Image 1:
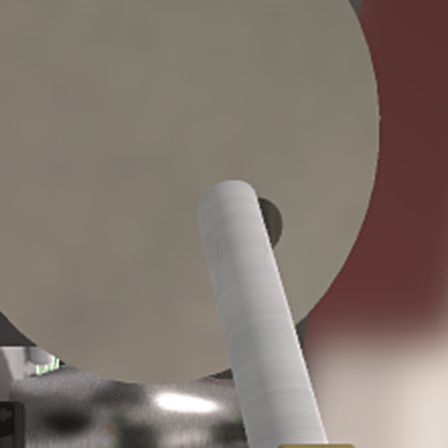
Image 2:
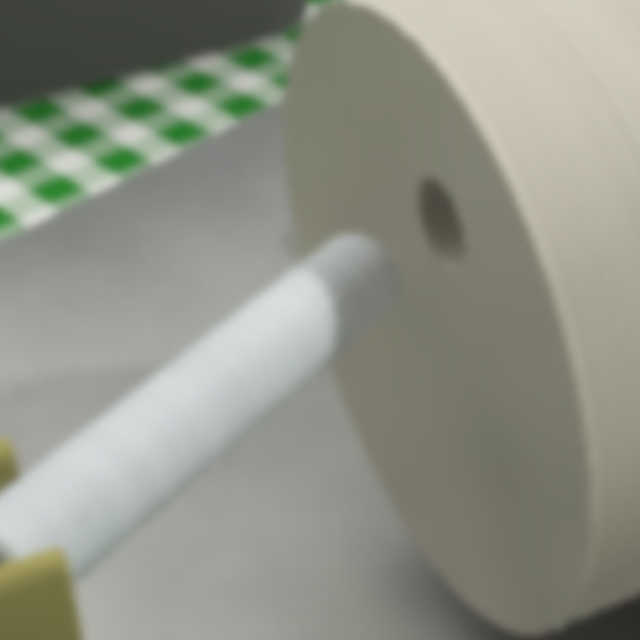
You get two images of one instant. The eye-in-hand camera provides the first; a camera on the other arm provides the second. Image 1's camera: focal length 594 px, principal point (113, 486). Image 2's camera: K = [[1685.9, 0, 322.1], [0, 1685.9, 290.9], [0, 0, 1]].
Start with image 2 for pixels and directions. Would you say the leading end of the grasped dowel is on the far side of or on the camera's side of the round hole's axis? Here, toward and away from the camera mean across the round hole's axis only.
Far side

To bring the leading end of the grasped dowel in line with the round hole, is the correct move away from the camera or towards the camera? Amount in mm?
Towards, 10.0 mm

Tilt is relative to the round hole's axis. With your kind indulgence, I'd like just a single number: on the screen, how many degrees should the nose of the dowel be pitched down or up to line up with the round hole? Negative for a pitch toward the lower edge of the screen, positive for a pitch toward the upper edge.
-13°

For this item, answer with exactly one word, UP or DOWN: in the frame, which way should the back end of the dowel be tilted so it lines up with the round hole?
UP

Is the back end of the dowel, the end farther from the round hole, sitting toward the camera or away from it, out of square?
Toward the camera

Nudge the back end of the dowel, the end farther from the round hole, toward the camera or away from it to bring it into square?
Away from it
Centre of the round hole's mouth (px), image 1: (253, 229)
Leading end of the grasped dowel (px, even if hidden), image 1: (225, 204)
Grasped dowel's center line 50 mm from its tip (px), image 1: (276, 401)
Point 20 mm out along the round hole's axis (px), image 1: (271, 243)
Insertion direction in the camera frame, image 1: [0.02, -0.52, 0.86]
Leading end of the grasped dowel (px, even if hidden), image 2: (362, 273)
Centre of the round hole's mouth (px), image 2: (441, 223)
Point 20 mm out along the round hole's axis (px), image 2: (306, 266)
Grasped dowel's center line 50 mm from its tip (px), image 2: (148, 448)
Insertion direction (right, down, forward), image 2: [0.91, -0.29, 0.30]
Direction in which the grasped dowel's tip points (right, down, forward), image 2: [0.52, -0.42, 0.74]
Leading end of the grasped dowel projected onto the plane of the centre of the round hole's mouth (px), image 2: (422, 254)
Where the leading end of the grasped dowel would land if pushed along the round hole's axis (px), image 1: (219, 199)

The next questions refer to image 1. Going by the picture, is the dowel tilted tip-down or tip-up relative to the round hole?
tip-up

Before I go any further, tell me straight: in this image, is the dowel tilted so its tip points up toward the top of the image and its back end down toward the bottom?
Yes

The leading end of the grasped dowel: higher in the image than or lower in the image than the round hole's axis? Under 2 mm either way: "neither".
Higher

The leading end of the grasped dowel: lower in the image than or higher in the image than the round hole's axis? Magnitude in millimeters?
Higher, 6.2 mm
